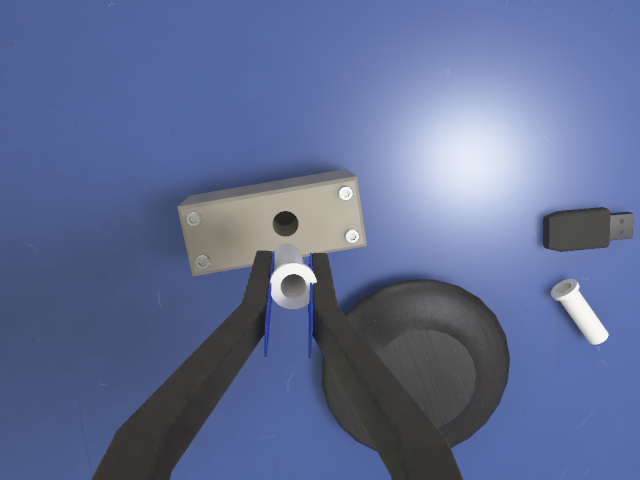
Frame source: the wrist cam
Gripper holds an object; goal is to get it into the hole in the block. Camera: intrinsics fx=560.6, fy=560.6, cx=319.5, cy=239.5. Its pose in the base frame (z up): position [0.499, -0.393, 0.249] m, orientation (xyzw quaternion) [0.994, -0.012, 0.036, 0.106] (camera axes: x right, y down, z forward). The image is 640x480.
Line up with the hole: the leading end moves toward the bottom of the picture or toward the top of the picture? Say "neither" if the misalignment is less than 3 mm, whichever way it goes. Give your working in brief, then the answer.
Leading end at [286, 257], hole at [285, 223]
Gap along the axis ≈ 37.3 mm
Pushed straight in, it lands at [285, 234]
Its miss has a component of 10.7 px toward the bottom of the picture
Scale that way ≈ 2.52 px/mm
Offset = 10.7 / 2.52 = 4.2 mm
Answer: up

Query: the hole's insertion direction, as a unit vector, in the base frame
[0.00, 0.00, -1.00]

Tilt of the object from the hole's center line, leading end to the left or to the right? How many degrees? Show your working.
Leading end at [286, 257]
30 mm back along its center line: [292, 284]
If it were straight, that would be at [288, 284]
The difference has a component of 4.6 px to the right
At about 3.66 px/mm, that's 4.6 / 3.66 = 1.3 mm
Its tail end leans asin(1.3 / 30) = 2° that way, so its leading end points to the left
Answer: left, 2°

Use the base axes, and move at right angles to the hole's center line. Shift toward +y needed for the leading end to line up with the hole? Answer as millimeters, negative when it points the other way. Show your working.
Move to the right ≈ 0.2 mm, along [1.00, -0.02, 0.00]
Move toward the bottom of the picture ≈ -4.2 mm, along [-0.02, -1.00, 0.00]
y: 0.2 × -0.02 + -4.2 × -1.0 = 4.2 mm
Answer: 4.2

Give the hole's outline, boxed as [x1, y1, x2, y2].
[272, 211, 298, 236]

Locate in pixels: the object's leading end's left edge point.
[271, 258]

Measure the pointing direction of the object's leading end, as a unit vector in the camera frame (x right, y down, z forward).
[-0.11, -0.21, 0.97]

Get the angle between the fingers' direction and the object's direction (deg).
19°

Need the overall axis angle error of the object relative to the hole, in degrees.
2°
